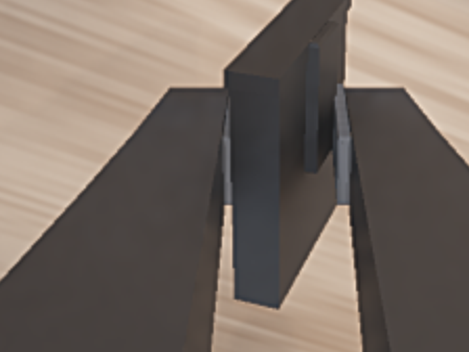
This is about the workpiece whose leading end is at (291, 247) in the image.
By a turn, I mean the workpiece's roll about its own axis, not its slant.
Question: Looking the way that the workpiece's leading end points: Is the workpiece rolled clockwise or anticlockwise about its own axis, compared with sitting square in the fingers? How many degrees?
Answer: clockwise, 20°

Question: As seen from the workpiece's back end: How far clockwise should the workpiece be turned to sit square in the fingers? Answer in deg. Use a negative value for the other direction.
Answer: -20

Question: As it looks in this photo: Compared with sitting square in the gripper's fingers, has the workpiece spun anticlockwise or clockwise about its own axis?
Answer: clockwise

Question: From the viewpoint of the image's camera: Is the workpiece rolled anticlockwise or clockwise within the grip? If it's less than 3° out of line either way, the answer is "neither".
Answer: clockwise
